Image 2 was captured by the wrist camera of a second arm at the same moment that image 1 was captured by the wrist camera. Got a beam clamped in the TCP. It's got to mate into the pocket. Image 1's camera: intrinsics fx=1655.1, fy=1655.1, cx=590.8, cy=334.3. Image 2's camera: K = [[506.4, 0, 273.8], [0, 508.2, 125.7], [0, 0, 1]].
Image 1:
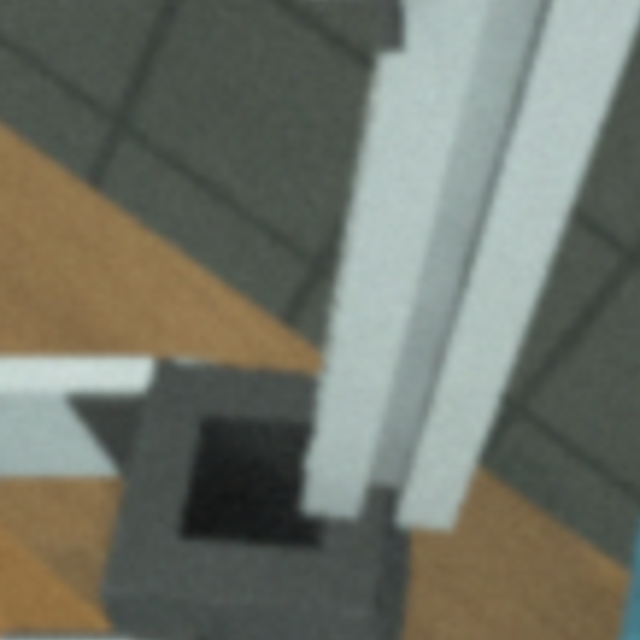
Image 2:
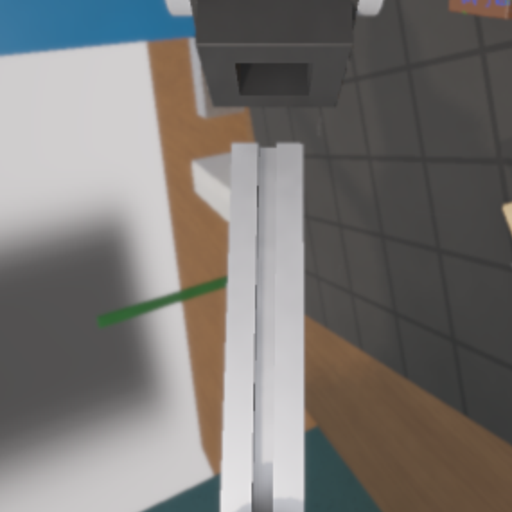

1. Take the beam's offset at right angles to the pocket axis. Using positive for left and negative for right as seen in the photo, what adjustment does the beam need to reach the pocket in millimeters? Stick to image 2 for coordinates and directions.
-1 mm
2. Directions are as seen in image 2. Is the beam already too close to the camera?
No
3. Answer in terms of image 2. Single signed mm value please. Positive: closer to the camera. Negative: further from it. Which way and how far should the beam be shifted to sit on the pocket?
14
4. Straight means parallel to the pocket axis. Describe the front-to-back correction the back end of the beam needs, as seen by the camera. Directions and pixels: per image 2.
Leaning toward the camera
